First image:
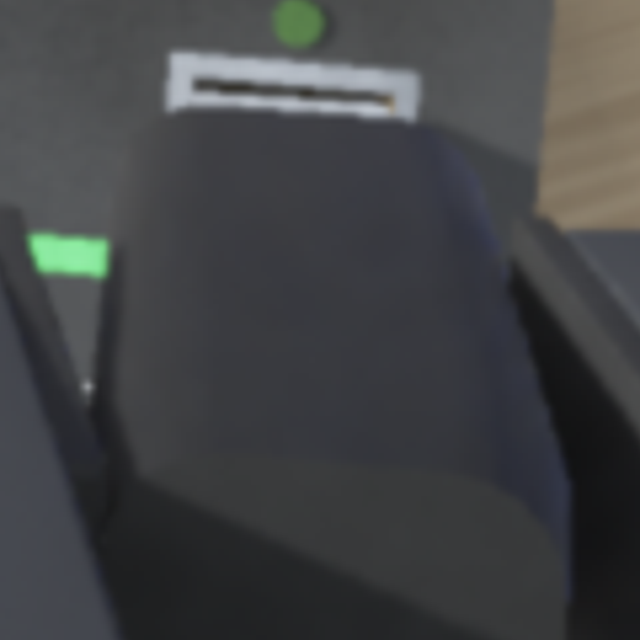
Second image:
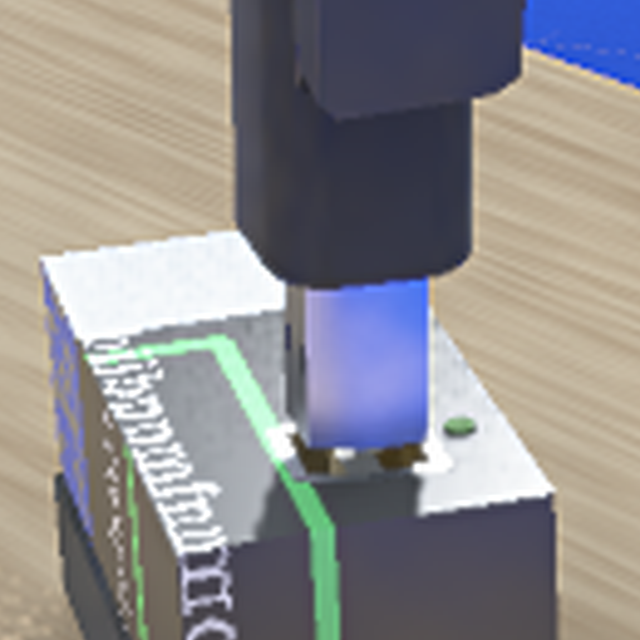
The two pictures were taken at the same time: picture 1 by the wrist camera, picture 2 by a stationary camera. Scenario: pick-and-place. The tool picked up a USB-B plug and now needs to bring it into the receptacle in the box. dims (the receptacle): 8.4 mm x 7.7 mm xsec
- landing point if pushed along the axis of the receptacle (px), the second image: (355, 444)
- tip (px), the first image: (284, 182)
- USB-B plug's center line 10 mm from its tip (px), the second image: (352, 275)
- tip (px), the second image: (354, 425)
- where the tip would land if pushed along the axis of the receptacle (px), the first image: (284, 173)
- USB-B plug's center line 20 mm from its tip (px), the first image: (297, 330)
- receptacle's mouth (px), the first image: (286, 171)
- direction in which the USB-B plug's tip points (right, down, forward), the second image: [-0.02, 0.92, 0.39]
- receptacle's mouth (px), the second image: (356, 445)
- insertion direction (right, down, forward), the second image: [0.02, 0.91, 0.40]

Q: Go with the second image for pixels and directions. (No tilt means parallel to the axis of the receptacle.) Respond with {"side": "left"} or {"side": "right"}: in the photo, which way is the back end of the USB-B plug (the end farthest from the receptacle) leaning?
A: {"side": "right"}

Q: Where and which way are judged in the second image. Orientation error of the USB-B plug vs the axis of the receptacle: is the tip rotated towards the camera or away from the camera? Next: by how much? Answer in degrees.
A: 1° towards
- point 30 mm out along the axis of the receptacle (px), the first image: (308, 444)
